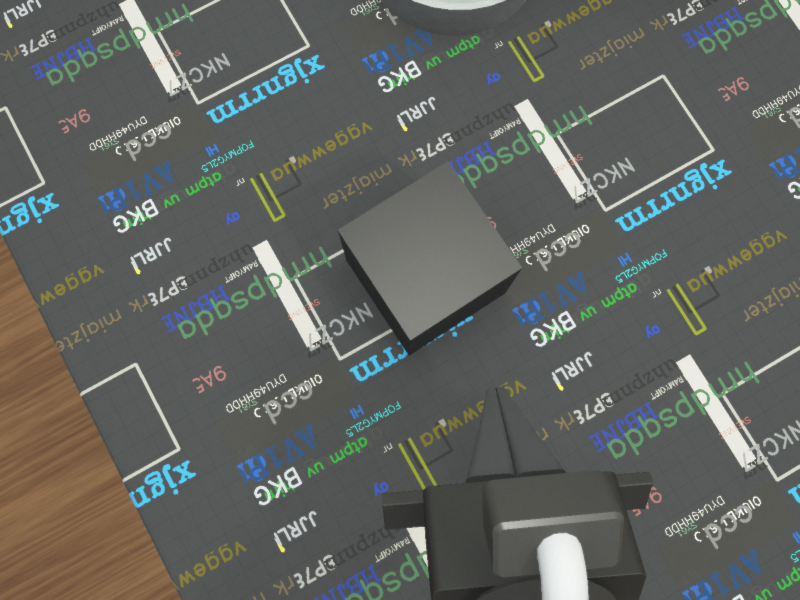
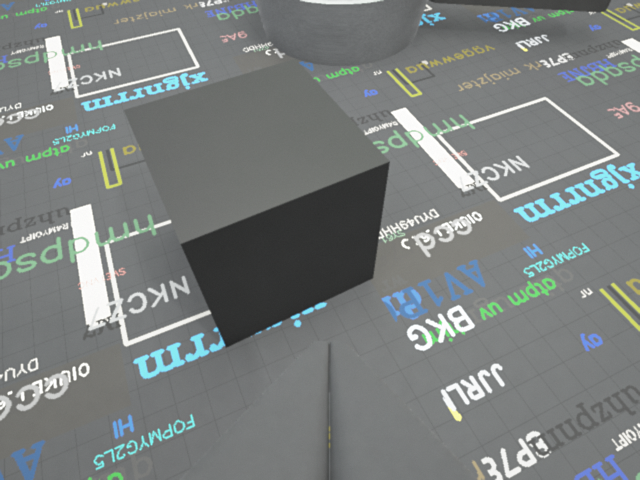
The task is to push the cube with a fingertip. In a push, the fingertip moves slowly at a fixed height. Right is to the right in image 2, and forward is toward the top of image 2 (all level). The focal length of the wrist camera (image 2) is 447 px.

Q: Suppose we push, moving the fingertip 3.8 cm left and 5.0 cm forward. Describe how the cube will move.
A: It slides, and turns clockwise by about 25° (seen from above).

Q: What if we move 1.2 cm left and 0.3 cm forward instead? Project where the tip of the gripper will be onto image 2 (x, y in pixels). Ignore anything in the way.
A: (277, 348)

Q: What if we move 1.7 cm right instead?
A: (401, 359)

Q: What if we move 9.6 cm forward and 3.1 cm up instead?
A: (325, 19)
